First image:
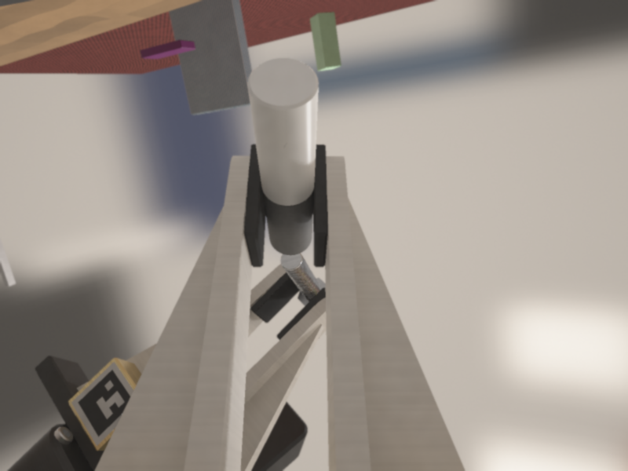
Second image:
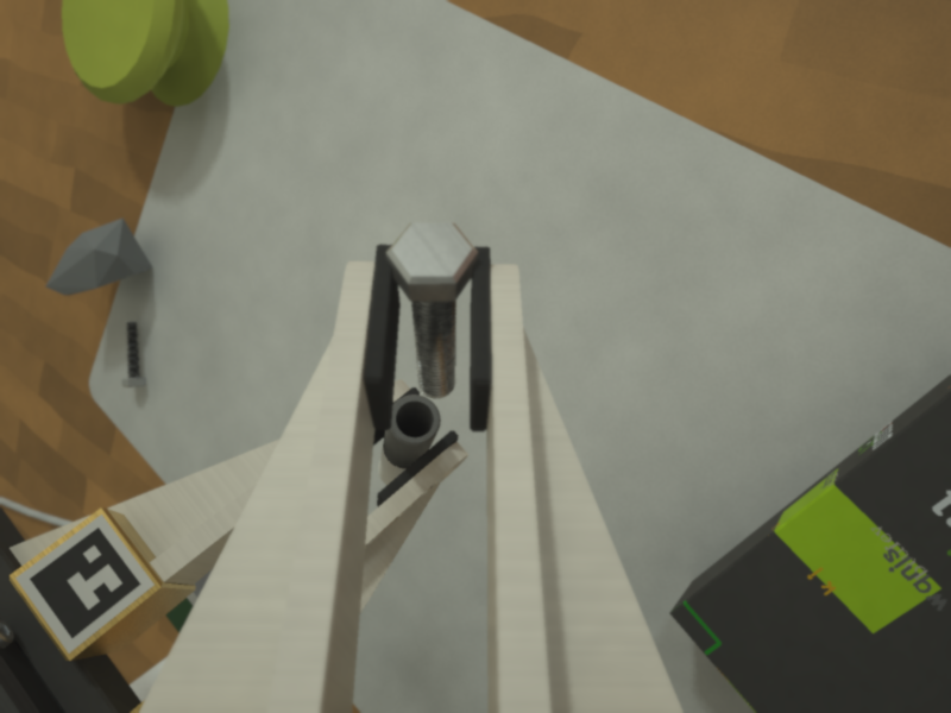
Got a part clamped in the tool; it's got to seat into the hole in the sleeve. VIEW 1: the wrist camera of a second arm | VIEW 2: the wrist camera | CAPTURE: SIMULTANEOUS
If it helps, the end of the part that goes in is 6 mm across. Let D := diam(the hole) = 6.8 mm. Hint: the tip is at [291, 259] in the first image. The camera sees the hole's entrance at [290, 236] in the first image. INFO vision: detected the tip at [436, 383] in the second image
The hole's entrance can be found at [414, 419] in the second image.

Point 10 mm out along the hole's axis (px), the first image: [291, 255]
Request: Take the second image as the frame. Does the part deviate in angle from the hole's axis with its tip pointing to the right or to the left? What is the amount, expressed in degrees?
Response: 11° right
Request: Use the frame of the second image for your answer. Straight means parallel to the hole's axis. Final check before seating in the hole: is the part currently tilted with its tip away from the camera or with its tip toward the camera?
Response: It is tilted with its tip 8° toward the camera.
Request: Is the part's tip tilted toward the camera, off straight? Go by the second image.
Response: Yes.
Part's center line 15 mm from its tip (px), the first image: [304, 279]
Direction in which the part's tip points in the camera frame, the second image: [-0.03, 0.54, 0.84]
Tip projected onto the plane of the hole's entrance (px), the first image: [289, 227]
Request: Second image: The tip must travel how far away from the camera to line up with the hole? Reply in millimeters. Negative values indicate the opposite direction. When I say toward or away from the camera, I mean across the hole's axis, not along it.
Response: -1.8
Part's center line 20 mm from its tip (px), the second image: [434, 308]
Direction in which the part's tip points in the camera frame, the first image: [-0.21, -0.44, -0.87]
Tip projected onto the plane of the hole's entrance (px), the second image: [425, 412]
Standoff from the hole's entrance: 17.0 mm
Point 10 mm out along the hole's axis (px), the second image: [420, 403]
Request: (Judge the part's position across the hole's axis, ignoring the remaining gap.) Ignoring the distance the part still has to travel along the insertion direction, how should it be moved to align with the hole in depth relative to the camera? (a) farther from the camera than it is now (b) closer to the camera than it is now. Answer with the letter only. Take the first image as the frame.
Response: b
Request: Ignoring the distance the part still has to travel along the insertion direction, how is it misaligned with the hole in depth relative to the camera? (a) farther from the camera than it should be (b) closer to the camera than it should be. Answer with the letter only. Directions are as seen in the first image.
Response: a
